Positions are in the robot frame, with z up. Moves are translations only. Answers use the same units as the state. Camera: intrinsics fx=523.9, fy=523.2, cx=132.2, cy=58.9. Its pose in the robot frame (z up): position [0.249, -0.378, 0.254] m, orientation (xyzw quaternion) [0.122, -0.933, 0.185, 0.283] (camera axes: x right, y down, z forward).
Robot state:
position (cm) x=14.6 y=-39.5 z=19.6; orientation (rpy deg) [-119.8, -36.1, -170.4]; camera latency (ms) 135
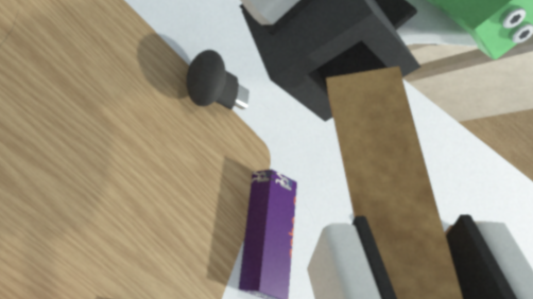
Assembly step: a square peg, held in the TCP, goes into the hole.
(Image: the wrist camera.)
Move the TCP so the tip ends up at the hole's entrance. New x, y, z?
x=14.4 y=-39.9 z=19.1

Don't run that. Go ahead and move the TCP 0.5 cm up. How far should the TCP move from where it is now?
x=0.0 y=0.0 z=0.5
